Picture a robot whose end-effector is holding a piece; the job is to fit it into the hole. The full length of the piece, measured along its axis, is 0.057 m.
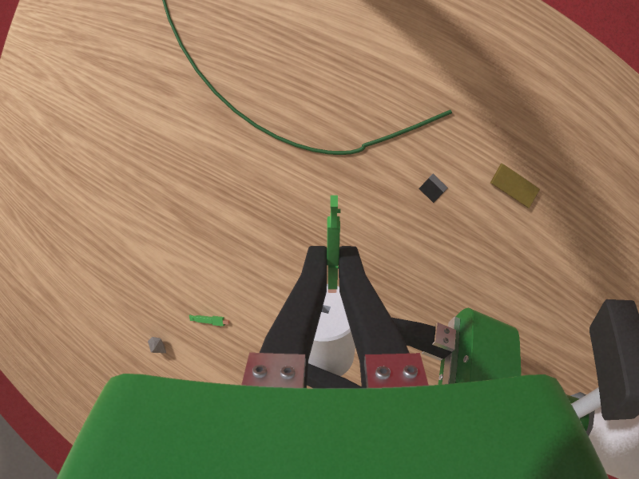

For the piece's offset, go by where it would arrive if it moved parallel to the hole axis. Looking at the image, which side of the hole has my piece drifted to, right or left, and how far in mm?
Right, 3.7 mm
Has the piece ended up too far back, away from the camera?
Yes
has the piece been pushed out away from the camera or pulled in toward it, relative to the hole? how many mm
pushed out away from the camera, 1.9 mm
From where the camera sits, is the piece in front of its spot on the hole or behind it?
behind
